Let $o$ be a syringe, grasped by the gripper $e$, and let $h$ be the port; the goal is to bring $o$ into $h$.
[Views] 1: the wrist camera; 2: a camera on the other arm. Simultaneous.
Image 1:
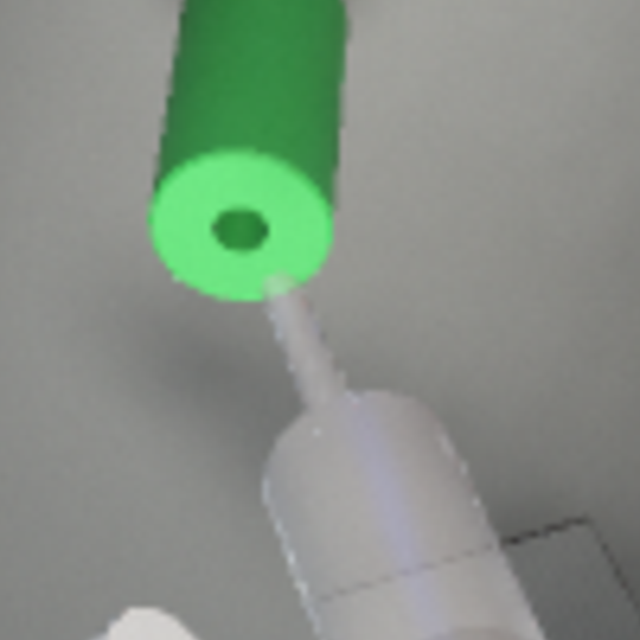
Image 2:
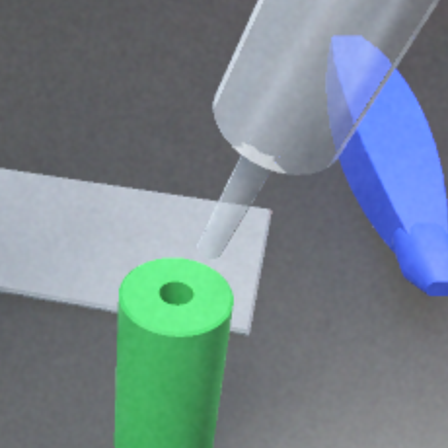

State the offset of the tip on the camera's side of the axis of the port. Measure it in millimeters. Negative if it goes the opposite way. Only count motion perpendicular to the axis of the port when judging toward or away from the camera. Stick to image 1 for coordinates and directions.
1
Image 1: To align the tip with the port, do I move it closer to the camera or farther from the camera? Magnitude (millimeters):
1 mm farther
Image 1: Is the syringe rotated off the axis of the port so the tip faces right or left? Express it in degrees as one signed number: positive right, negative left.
-18
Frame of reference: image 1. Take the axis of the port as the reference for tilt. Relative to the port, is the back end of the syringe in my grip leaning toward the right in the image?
Yes
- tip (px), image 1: (279, 288)
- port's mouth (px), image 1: (240, 229)
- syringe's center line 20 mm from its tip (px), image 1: (350, 452)
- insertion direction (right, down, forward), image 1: [0.00, -0.67, 0.74]
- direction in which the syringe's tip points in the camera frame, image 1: [-0.31, -0.65, 0.70]
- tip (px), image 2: (209, 248)
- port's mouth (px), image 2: (176, 293)
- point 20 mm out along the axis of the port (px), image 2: (187, 162)
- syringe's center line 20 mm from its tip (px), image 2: (272, 133)
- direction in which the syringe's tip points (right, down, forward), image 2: [-0.22, 0.55, 0.81]
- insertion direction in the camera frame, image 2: [-0.01, 0.73, 0.68]
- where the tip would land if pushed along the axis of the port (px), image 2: (203, 303)
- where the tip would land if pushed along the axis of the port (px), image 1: (286, 219)
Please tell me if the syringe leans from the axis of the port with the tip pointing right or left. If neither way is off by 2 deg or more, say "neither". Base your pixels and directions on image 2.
left
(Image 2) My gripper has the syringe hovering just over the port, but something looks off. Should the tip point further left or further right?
Further right.
